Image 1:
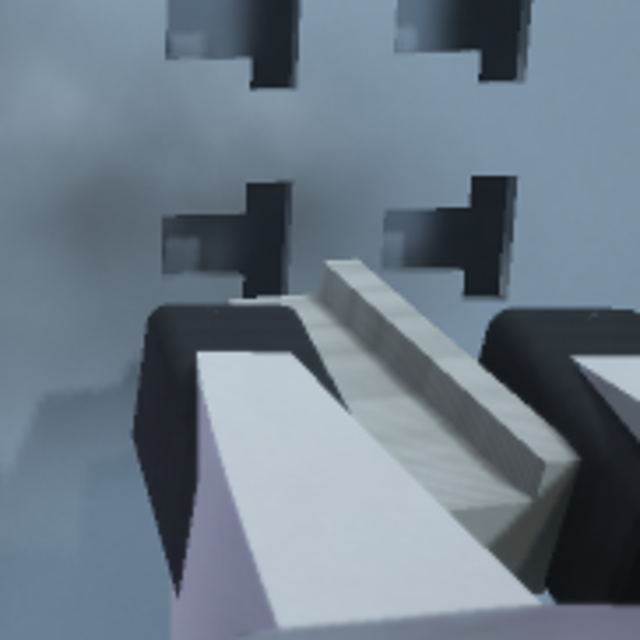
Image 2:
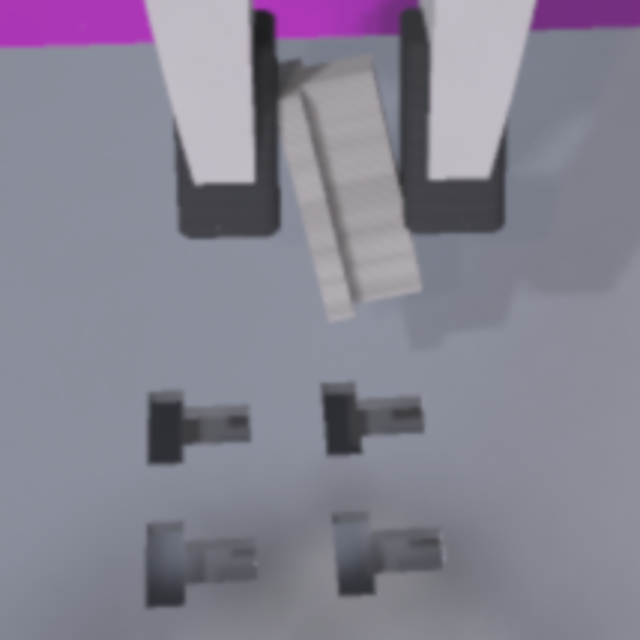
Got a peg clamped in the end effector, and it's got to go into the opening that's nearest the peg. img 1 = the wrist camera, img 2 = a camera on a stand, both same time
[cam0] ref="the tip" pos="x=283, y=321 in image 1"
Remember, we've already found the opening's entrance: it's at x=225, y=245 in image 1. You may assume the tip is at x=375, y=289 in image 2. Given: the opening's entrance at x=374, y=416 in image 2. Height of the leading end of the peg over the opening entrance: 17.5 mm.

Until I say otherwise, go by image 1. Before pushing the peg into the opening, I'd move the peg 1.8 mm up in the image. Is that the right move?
No. Swing the peg's tail end 12.1° left and 13.4° up in the image, pivoting on its tip. Turn it 2.3° counterclockwise, as seen from its tail end. Then make that move, and guide it straight in.
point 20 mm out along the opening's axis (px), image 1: x=294, y=307
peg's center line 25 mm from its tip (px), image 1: x=482, y=528
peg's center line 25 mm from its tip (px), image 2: x=324, y=78
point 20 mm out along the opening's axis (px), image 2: x=377, y=283
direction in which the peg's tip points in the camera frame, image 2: [0.20, 0.88, 0.43]
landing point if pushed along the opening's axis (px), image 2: x=372, y=405
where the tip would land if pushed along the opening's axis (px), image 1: x=225, y=265
